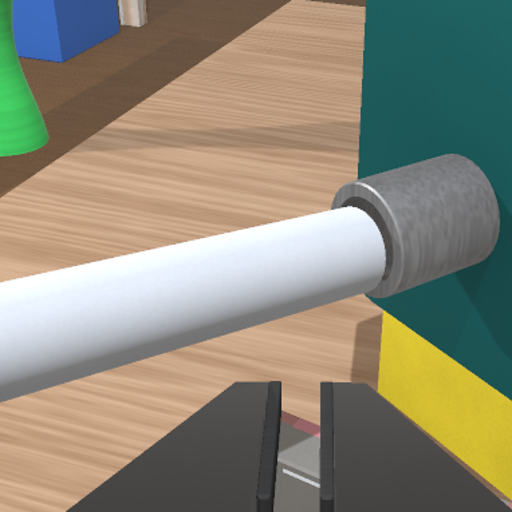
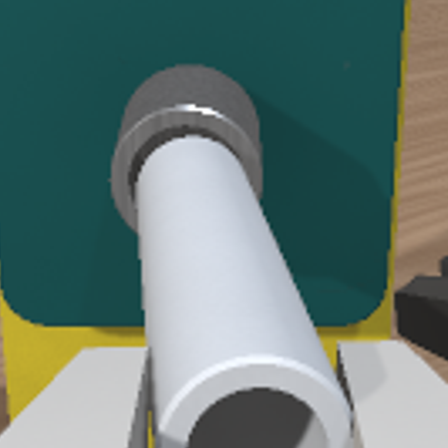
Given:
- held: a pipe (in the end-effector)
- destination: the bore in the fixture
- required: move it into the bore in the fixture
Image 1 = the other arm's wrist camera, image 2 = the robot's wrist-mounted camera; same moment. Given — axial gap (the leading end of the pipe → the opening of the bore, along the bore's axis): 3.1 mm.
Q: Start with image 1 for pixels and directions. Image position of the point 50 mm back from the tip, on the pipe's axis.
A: (135,307)
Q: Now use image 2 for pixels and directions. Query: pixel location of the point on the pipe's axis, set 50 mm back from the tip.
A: (214,282)
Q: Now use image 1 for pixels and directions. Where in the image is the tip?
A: (354,250)
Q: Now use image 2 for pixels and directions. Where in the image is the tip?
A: (192,192)
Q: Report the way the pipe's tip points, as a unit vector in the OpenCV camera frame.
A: [-0.08, -0.35, 0.93]
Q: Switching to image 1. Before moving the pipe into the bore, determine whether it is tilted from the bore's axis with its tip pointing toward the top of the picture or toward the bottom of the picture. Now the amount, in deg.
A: down, 3°
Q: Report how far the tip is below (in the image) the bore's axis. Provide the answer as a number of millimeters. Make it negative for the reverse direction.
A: 1
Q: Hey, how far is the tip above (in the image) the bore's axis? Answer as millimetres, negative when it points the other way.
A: -1
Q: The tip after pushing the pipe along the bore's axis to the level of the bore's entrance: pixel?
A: (366,246)
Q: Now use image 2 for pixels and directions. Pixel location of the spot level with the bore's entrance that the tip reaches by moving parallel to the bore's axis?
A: (192,186)
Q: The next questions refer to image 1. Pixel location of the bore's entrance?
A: (364,241)
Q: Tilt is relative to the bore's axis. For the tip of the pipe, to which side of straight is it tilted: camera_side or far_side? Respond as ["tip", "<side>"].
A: ["tip", "far_side"]
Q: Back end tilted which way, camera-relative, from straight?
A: Toward the camera.
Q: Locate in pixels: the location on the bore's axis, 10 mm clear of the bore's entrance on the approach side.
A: (323,254)
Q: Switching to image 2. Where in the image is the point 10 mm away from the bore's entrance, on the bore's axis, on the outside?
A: (184,203)
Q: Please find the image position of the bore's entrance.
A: (186,181)
